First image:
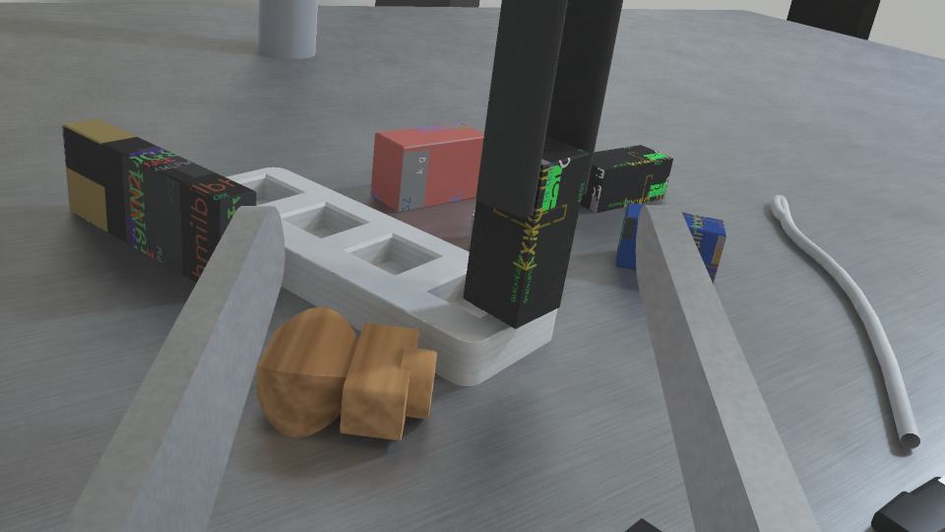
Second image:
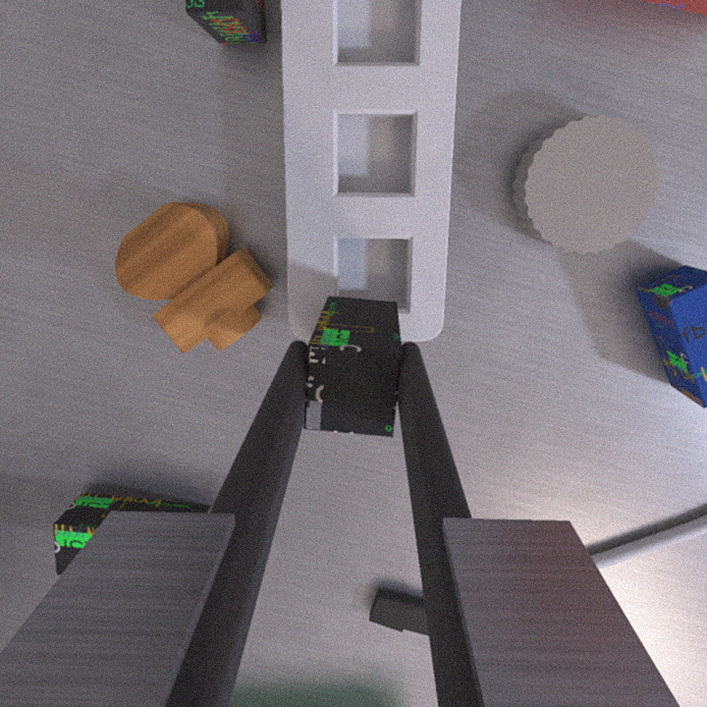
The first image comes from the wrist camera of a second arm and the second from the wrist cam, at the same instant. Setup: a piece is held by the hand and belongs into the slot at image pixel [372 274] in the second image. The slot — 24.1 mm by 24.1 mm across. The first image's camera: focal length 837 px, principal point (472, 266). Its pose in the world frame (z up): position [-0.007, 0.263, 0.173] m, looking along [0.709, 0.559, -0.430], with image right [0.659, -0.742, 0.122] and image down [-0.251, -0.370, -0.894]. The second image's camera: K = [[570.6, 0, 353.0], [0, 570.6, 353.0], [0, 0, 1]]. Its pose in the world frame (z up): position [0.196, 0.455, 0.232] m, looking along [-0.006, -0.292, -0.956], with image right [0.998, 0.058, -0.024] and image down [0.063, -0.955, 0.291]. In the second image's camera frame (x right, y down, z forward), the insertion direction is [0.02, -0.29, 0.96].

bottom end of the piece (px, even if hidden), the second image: (359, 331)
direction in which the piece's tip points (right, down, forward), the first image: [-0.12, 0.88, 0.46]

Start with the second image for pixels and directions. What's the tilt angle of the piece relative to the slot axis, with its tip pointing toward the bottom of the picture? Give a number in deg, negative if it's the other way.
-1
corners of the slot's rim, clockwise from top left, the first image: (425, 288), (468, 269), (521, 294), (479, 315)
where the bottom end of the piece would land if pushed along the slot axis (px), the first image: (509, 315)

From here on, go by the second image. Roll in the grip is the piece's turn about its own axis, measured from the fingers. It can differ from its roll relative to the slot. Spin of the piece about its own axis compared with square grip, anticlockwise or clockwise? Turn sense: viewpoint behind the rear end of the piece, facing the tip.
clockwise
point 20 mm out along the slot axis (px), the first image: (480, 239)
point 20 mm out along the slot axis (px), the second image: (373, 285)
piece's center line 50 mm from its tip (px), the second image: (352, 384)
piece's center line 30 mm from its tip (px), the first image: (525, 223)
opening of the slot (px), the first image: (473, 291)

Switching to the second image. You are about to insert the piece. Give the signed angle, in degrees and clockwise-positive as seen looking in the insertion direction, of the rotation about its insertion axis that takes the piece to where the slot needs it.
-4°

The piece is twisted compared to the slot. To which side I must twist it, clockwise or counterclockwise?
Counterclockwise

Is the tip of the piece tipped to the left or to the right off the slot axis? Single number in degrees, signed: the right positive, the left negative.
1
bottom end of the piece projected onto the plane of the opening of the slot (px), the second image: (360, 328)

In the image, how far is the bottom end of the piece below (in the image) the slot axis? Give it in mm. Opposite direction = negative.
19

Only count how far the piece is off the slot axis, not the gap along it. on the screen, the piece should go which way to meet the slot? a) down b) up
b
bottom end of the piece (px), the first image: (511, 304)
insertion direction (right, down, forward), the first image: [-0.12, 0.89, 0.43]
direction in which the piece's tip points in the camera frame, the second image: [0.05, -0.31, 0.95]

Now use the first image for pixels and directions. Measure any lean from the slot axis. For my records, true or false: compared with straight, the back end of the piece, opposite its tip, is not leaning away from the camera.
True

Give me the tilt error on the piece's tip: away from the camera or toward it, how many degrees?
Away from the camera, 2°
